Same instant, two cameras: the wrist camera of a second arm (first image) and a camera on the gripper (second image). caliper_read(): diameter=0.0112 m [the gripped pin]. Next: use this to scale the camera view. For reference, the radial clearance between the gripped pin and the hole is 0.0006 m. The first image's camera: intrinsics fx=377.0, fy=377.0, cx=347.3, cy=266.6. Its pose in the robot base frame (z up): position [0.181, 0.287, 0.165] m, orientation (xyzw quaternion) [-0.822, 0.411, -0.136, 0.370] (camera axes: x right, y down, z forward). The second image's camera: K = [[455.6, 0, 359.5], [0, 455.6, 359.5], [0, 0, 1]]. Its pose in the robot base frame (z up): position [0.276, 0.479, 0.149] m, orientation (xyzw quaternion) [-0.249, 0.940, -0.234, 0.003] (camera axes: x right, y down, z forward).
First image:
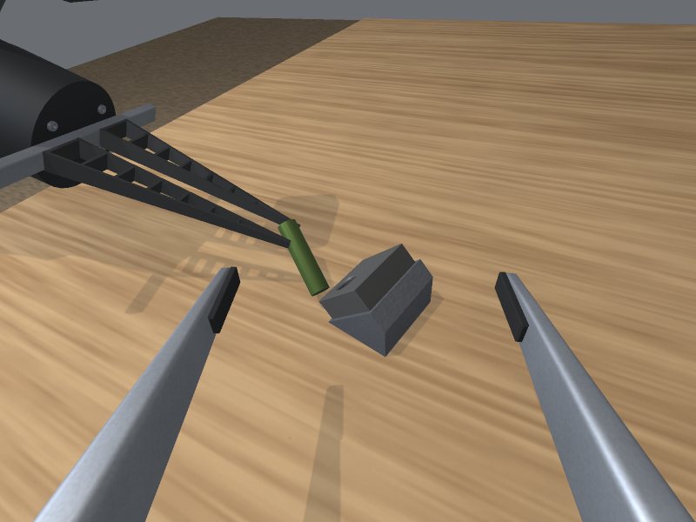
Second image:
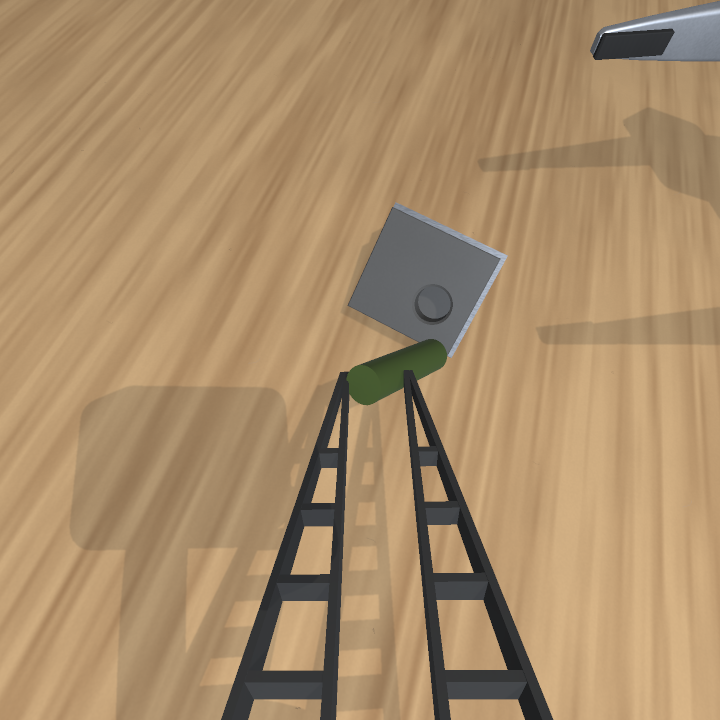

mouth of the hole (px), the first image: (346, 282)
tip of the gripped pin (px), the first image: (320, 291)
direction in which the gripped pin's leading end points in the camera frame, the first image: [0.46, 0.88, -0.14]
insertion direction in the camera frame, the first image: [0.59, 0.79, 0.16]
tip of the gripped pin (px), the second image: (432, 354)
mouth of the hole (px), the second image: (432, 304)
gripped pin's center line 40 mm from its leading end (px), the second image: (369, 382)
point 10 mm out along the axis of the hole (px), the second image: (429, 307)
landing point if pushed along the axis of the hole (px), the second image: (432, 353)
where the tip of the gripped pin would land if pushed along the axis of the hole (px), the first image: (323, 295)
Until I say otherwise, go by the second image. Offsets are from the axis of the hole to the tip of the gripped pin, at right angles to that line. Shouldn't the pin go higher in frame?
Yes
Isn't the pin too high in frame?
No
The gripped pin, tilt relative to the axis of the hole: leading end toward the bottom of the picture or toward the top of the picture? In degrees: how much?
up, 1°
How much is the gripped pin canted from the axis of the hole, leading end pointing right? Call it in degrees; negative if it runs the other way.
20
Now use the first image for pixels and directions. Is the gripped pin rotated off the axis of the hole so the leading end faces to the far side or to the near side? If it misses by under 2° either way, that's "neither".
near side
